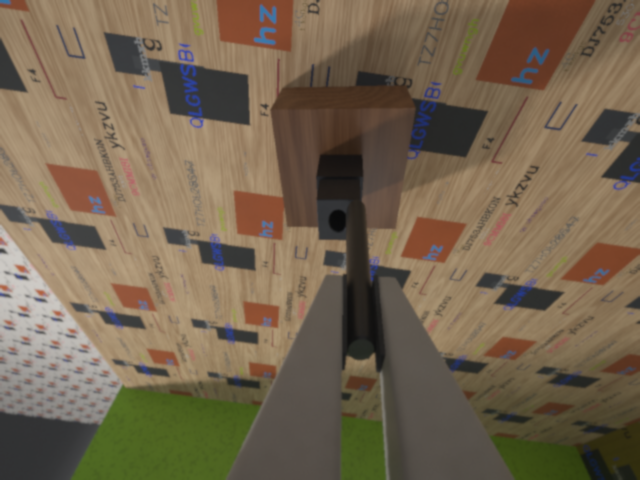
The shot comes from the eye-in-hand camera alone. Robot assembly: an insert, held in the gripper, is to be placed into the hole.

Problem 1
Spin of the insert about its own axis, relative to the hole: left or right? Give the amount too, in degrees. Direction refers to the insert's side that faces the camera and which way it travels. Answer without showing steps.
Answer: 1.9° right

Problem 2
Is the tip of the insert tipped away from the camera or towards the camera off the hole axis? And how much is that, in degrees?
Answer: 0.0°

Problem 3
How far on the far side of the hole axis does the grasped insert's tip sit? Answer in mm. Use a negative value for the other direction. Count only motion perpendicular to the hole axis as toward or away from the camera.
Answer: -14.1

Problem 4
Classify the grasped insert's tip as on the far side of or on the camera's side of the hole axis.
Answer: Camera's side
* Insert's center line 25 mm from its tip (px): (357, 243)
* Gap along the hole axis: 8.8 mm

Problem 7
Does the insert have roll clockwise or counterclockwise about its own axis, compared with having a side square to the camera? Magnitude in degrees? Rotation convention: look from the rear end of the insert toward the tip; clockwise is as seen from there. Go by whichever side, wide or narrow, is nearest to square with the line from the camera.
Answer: 5.8° clockwise
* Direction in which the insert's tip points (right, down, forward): [0.06, -0.67, 0.74]
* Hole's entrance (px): (338, 221)
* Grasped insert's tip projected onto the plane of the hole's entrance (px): (355, 201)
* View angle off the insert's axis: 37.0°
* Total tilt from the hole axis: 0.9°
